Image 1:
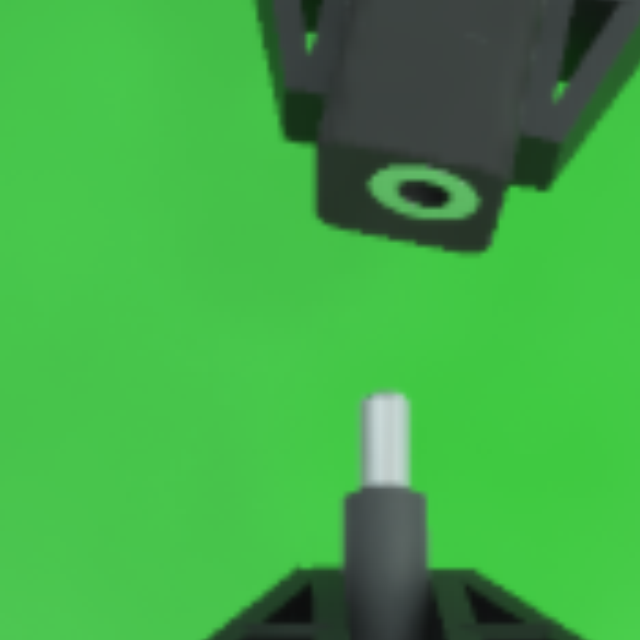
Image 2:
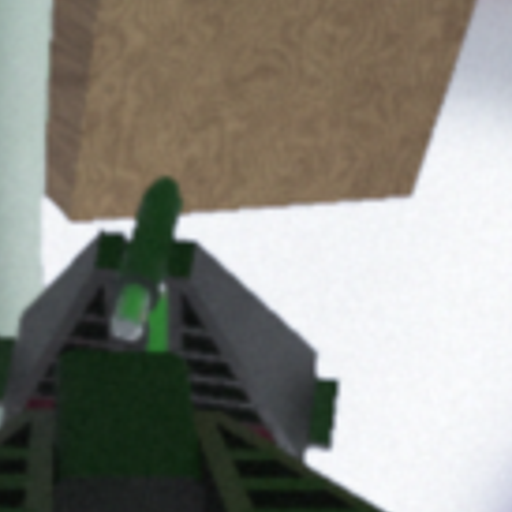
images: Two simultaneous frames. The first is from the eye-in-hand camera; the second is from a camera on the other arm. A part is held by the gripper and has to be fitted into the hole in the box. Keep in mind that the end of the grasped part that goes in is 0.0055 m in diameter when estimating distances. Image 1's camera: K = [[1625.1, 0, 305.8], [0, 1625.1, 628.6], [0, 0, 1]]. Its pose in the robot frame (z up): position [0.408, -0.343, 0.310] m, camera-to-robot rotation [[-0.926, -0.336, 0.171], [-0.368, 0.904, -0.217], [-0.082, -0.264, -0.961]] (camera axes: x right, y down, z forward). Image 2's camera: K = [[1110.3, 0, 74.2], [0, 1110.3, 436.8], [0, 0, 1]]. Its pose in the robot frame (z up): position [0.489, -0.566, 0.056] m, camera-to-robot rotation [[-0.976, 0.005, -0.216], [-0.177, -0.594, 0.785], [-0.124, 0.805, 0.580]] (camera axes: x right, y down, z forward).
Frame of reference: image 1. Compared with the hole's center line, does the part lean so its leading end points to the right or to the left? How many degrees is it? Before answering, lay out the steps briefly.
Leading end at x=385, y=397
20 mm back along its center line: x=385, y=583
If it were straight, that would be at x=347, y=578
The difference has a component of 38.3 px to the right
At about 9.69 px/mm, that's 38.3 / 9.69 = 4.0 mm
Its back end leans asin(4.0 / 20) = 12° that way, so its leading end points to the left
Answer: 12 degrees left
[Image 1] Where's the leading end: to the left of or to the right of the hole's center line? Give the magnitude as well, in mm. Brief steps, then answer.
Leading end at x=385, y=397, hole at x=423, y=193
Gap along the axis ≈ 22.4 mm
Pushed straight in, it lands at x=425, y=202
Its miss has a component of 3.5 px to the right
Scale that way ≈ 9.33 px/mm
Offset = 3.5 / 9.33 = 0.4 mm
Answer: 0.4 mm right
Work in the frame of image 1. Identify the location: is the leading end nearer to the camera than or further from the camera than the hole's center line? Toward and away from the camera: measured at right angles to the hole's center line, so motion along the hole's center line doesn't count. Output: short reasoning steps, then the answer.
Image 1: leading end at x=385, y=397, hole at x=423, y=193
Image 2: leading end at x=126, y=329, hole at x=129, y=418
Let g be the gap along the axis, d the offset away from image 1's camera, and s the offset to the right in image 1
s ≈ 0.4 mm
In image 1 it looks 21.0 mm out along the axis: 0.9 g + 0.44 d = 21.0
In image 2 it looks 15.6 mm out along the axis: 0.63 g + 0.78 d - 0.07 s = 15.6
Solving: g = 22.4 mm, d = 2.0 mm
Answer: Further
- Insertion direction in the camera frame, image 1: [0.20, -0.96, 0.18]
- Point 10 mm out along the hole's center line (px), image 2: x=126, y=381
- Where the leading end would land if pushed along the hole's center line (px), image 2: x=131, y=408
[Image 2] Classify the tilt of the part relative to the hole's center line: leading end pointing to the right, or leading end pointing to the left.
Left
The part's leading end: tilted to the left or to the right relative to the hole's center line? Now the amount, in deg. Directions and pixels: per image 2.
11 degrees left
